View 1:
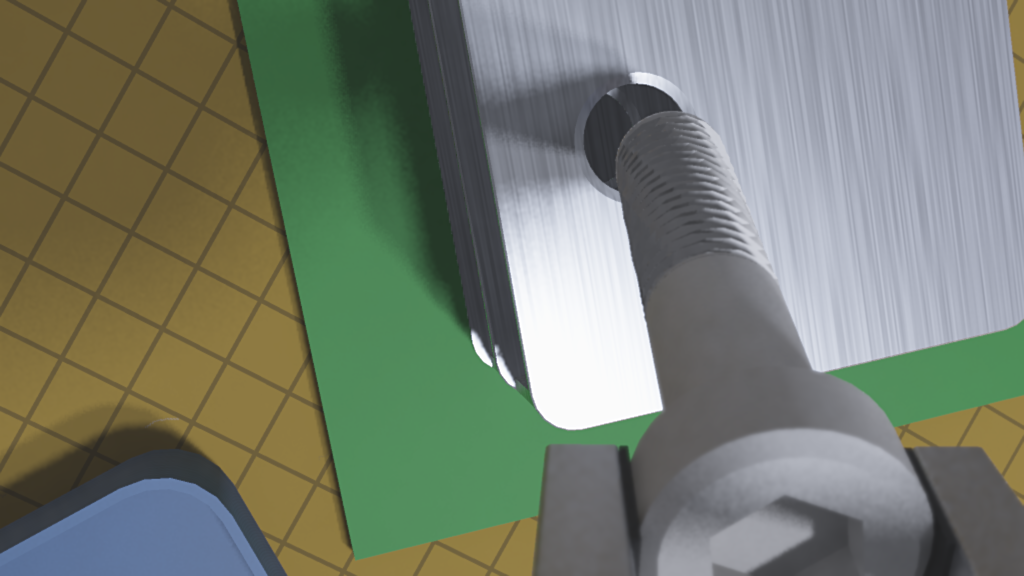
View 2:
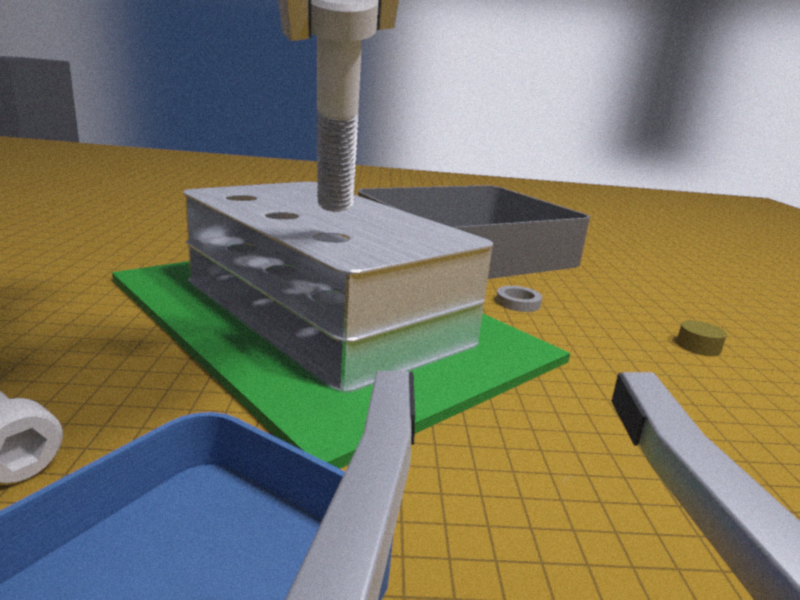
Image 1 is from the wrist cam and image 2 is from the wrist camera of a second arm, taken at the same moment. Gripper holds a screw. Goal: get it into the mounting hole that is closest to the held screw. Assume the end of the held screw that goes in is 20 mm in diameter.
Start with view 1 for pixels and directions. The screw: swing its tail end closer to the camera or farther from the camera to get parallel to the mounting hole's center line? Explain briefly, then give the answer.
Tip at (669, 160)
50 mm back along its center line: (709, 296)
If it were straight, that would be at (786, 168)
The difference has a component of 56.8 px closer to the camera
At about 6.63 px/mm, that's 56.8 / 6.63 = 8.6 mm
Its tail end leans asin(8.6 / 50) = 10° that way, so its tip points farther from the camera
Answer: Farther
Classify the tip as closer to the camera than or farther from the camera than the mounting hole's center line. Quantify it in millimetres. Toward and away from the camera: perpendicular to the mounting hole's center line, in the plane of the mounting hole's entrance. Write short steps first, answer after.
View 1: tip at (669, 160), mounting hole at (637, 139)
View 2: tip at (335, 202), mounting hole at (331, 236)
Let g be the gap along the axis, d the offset away from view 1's camera, and s the offset downward in view 1
s ≈ 3.7 mm
In view 1 it looks 5.7 mm out along the axis: 0.3 g + 0.95 d - 0.02 s = 5.7
In view 2 it looks 18.4 mm out along the axis: 0.96 g + 0.11 d - 0.25 s = 18.4
Solving: g = 20.2 mm, d = -0.3 mm
Answer: Closer, 0.3 mm
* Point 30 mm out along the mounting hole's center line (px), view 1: (691, 139)
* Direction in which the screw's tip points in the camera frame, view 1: [0.00, -0.48, 0.88]
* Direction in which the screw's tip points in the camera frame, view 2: [-0.10, 0.69, 0.72]
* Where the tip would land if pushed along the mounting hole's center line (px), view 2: (333, 238)
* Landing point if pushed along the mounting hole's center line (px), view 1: (635, 158)
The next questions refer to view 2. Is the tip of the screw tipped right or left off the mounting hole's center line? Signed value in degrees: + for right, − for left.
1
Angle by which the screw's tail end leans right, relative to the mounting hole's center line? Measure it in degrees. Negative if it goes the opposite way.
-1
